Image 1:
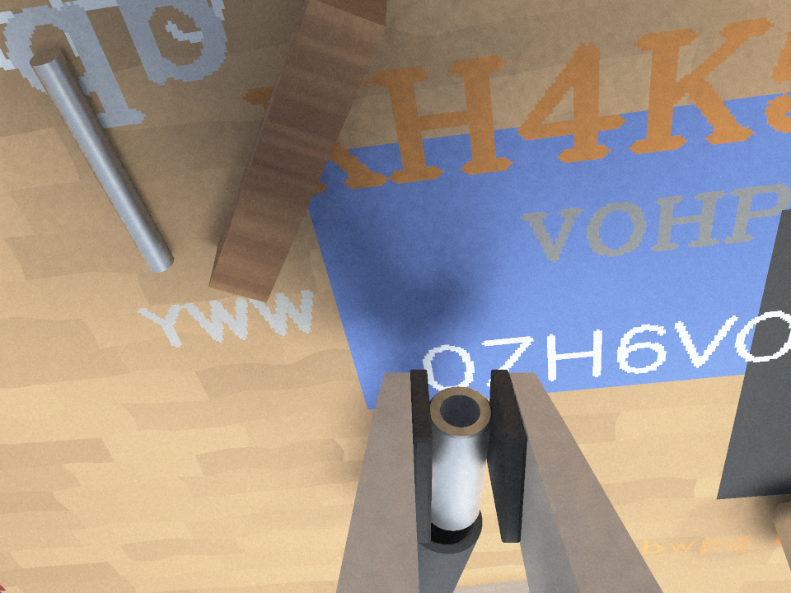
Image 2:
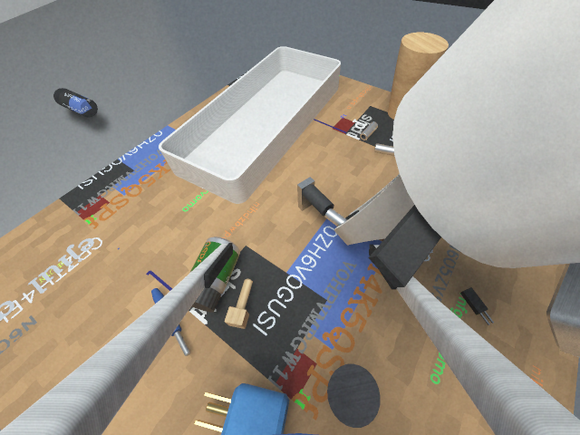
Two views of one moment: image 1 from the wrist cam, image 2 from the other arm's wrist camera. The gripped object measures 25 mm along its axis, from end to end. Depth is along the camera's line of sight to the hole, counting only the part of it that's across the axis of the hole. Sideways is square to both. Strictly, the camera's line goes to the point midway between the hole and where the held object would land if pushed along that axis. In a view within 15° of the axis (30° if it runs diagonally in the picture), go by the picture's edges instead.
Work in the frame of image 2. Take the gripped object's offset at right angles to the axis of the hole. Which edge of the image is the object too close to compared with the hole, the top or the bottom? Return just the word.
bottom

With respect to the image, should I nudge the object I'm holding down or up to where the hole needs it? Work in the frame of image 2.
up

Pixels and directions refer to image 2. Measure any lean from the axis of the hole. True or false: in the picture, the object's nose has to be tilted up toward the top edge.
True

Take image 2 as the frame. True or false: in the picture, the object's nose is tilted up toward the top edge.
False

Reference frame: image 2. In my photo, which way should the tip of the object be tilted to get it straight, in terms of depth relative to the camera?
Away from the camera

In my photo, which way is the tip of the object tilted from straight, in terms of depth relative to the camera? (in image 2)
Toward the camera

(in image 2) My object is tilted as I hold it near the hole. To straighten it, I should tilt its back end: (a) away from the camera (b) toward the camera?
b
